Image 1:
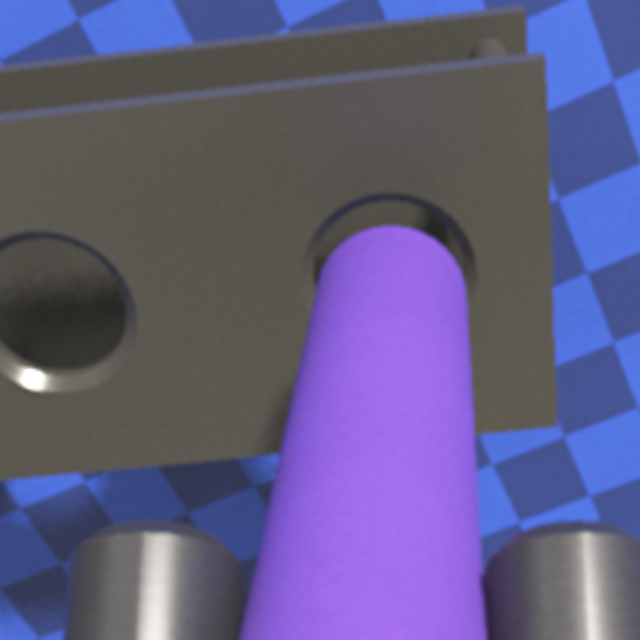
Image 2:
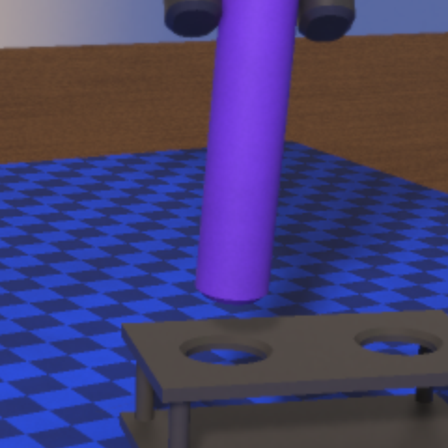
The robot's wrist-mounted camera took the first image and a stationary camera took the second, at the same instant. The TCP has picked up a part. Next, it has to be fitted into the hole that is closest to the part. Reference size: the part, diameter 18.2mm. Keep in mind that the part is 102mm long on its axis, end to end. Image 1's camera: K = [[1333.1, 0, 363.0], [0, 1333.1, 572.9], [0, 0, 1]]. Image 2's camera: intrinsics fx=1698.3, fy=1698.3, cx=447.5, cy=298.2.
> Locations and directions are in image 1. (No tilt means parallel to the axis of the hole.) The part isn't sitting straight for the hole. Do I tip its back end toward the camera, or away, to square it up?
Away
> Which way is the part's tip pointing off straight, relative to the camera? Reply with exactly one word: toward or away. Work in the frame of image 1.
away
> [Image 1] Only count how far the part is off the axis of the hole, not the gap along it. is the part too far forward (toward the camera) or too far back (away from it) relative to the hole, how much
too far forward, 4.7 mm
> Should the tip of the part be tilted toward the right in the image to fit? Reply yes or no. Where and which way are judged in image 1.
no
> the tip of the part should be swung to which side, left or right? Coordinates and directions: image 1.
left
